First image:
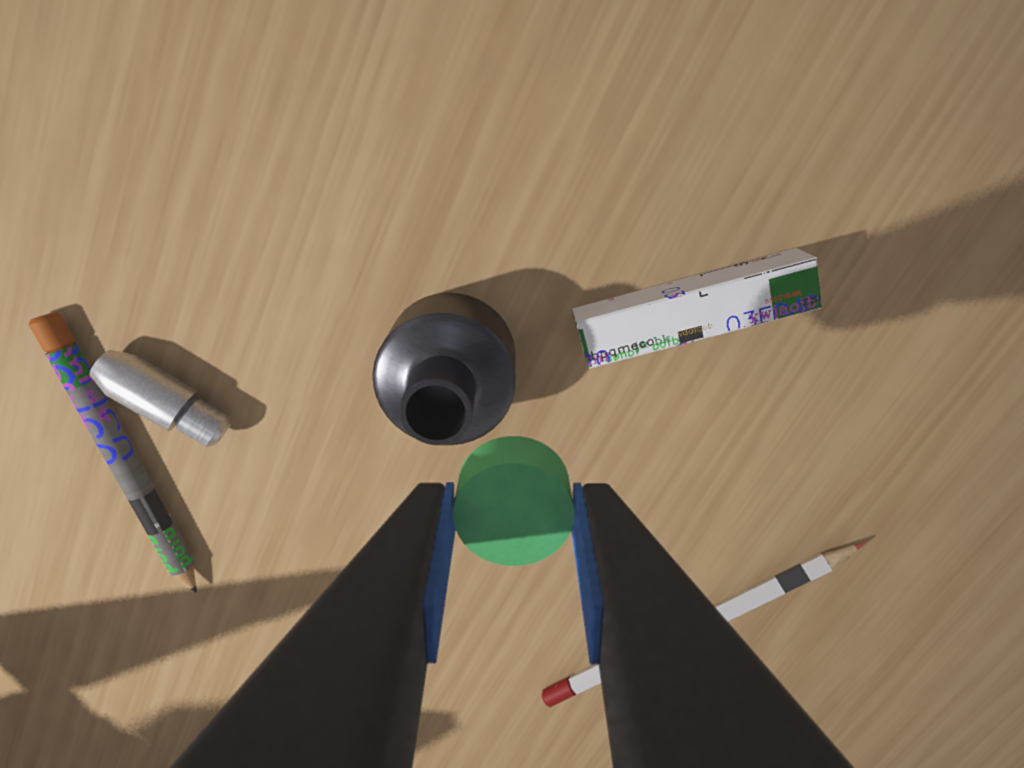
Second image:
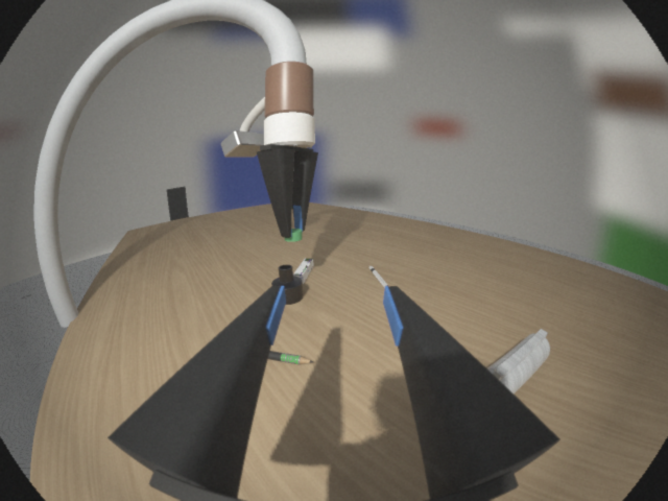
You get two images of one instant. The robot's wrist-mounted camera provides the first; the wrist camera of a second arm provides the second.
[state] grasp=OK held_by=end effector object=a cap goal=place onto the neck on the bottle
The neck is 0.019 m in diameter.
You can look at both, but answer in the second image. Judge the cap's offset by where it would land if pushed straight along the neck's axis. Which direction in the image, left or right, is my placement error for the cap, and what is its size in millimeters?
Right, 13.5 mm
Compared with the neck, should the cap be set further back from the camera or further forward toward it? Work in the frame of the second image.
Further forward
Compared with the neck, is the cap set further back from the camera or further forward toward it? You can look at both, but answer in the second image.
Further back
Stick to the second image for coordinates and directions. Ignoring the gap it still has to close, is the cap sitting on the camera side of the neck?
No
